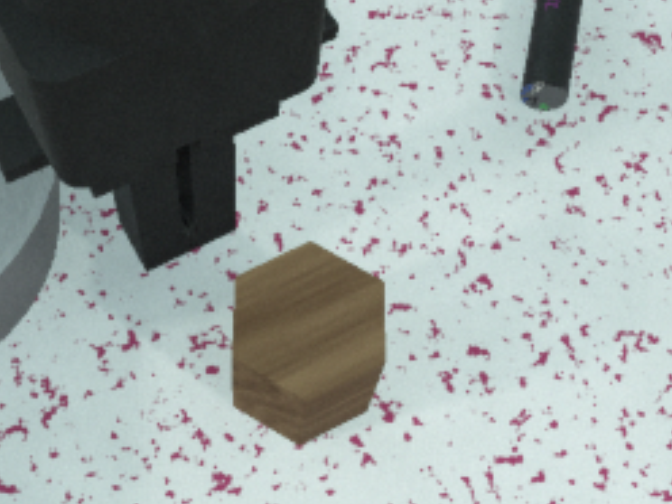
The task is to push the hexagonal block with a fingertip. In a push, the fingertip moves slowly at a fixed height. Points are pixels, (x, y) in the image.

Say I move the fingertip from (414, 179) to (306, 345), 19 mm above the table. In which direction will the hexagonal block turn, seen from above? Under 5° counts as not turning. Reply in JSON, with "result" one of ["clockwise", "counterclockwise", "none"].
{"result": "none"}
